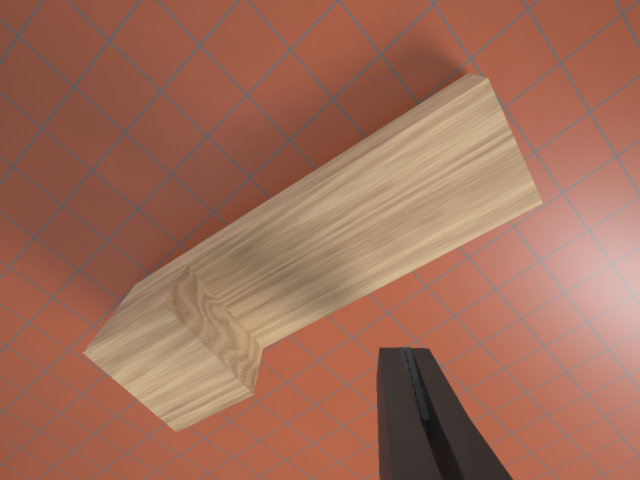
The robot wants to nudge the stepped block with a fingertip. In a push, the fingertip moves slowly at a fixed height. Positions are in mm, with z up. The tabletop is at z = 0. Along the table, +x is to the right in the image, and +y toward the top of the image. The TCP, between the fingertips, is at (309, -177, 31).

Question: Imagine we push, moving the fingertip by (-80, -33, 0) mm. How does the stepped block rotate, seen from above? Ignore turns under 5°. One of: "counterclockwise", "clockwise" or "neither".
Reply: neither

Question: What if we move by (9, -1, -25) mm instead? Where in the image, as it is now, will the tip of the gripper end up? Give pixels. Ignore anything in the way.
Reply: (414, 316)

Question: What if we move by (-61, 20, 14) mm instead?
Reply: (187, 338)

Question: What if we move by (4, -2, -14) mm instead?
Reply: (405, 337)

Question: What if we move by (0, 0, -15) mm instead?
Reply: (394, 330)
